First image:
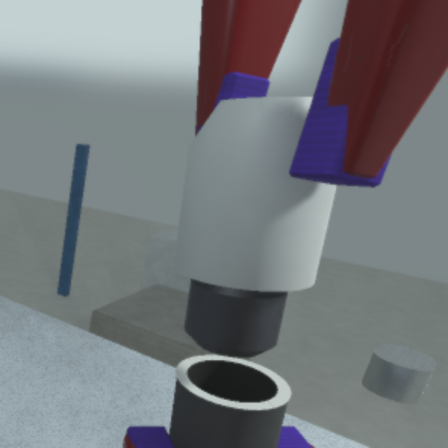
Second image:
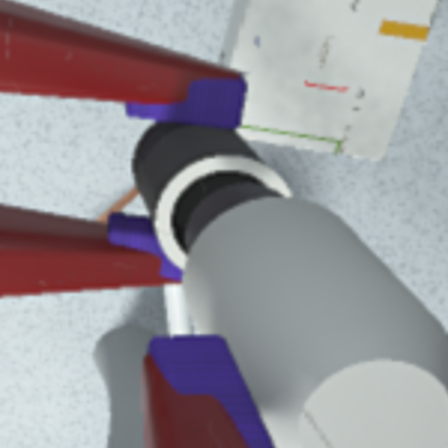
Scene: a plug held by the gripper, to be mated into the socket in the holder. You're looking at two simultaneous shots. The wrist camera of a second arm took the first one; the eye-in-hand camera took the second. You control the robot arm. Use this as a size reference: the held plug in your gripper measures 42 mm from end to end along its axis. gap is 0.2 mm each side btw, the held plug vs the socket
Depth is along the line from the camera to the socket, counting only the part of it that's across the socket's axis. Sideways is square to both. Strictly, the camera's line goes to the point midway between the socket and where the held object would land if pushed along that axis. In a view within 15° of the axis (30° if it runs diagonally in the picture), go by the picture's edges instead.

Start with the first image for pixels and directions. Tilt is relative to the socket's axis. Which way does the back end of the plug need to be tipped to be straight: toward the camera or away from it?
The back end needs to be tipped toward the camera.

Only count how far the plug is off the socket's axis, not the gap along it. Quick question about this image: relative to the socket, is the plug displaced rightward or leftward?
It's displaced leftward.

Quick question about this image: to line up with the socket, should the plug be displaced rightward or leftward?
It should be displaced rightward.

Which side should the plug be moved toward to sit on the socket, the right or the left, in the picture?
right

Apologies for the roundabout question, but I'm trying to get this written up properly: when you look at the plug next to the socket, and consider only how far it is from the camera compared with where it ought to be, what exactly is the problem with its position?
It's too close to the camera

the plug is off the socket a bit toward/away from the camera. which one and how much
toward, 1.7 mm
